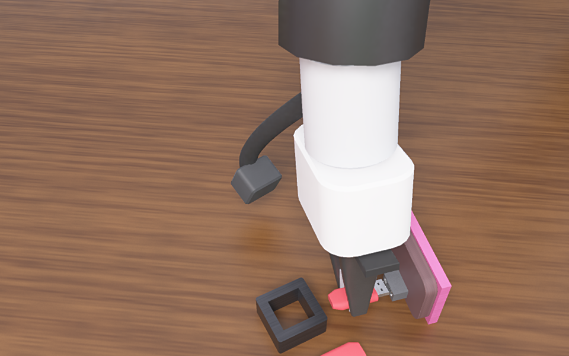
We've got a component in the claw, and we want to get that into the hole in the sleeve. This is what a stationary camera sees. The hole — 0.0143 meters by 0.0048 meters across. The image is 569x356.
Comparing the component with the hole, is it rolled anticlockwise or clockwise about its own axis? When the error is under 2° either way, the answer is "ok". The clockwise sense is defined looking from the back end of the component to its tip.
Anticlockwise

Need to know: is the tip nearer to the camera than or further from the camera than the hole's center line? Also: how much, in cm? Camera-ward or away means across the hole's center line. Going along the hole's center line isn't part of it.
Unclear from this view: probably between 0.70 cm nearer and 0.40 cm further. A closer look or another angle would help.

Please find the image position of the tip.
(385, 287)

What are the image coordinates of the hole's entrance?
(388, 287)

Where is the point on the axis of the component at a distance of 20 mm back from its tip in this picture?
(359, 294)

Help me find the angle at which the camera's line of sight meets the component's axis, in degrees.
73.0

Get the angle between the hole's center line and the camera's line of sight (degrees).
72.8

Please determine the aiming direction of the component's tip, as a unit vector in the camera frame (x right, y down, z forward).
[0.96, -0.21, 0.18]

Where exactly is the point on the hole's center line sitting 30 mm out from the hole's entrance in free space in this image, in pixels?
(349, 297)

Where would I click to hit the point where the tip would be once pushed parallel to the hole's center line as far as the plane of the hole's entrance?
(388, 286)

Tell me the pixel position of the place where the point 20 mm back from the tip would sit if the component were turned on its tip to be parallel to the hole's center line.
(359, 294)
